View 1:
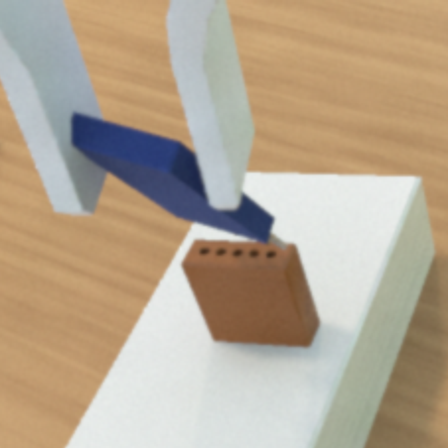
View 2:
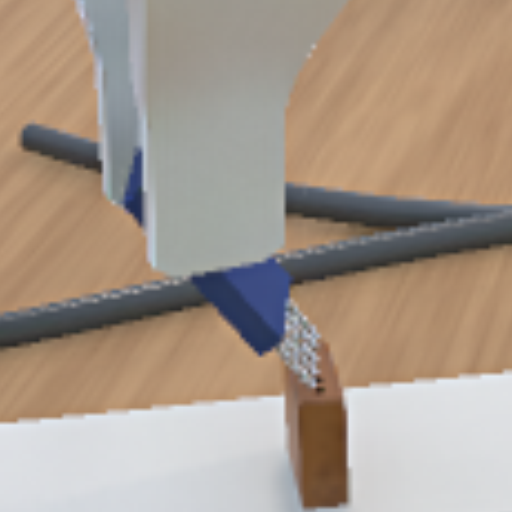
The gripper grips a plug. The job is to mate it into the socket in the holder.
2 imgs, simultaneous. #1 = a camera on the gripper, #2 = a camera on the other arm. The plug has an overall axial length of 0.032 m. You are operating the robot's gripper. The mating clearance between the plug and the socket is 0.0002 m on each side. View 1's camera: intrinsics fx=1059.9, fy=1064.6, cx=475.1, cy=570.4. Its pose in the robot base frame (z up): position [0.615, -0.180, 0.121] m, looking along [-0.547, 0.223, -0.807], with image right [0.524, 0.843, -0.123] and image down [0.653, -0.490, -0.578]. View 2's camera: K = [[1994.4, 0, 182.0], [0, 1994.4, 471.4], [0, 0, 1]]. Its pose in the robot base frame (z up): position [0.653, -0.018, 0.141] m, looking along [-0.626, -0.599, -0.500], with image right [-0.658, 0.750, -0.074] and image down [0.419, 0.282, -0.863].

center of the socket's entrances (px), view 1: [237, 252]
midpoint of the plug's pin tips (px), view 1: [251, 236]
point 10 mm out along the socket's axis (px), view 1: [214, 190]
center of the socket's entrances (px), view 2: [312, 370]
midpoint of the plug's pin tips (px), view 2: [315, 361]
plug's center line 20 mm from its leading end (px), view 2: [209, 242]
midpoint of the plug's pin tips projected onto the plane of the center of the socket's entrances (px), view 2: [316, 382]
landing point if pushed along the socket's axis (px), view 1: [257, 253]

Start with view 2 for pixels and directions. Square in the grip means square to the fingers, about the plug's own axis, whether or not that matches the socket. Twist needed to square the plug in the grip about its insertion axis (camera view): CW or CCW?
CCW

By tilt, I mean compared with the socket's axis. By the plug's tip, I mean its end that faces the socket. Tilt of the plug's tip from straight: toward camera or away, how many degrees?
Away, 4°

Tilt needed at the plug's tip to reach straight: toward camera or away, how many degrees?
Toward, 4°

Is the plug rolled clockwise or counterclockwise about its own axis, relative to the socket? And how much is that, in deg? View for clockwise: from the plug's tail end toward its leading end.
13 deg clockwise

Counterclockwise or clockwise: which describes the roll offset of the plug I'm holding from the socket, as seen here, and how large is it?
Clockwise, 13°.

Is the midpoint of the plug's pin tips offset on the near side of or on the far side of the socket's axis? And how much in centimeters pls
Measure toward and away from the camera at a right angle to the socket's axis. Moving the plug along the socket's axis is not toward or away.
0.3 cm to the near side

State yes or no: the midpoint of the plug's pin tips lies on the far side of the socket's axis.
no

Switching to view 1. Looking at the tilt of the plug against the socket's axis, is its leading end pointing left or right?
right

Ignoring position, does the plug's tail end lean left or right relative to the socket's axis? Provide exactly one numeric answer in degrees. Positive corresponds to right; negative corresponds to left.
-18
